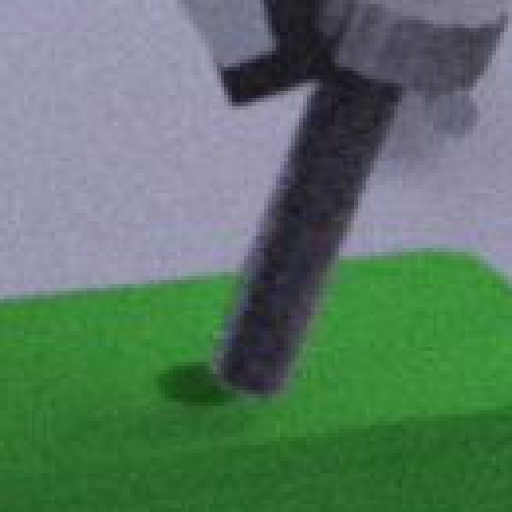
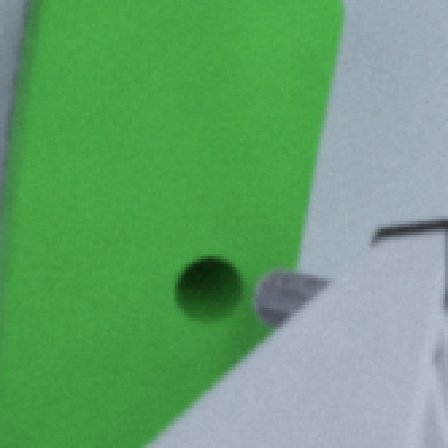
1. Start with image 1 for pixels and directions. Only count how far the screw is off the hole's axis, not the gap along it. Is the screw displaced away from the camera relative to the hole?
No
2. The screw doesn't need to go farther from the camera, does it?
Yes, it does.
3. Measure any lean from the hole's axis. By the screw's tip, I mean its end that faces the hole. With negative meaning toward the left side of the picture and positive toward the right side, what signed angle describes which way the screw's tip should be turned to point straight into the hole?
+16°
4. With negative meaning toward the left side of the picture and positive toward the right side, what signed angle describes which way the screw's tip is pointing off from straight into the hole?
-16°
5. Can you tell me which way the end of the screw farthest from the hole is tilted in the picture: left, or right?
Right
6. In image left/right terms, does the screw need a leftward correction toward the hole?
Yes
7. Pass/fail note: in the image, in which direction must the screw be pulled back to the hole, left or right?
Left
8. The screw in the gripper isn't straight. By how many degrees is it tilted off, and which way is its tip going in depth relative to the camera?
10°, tip away from the camera
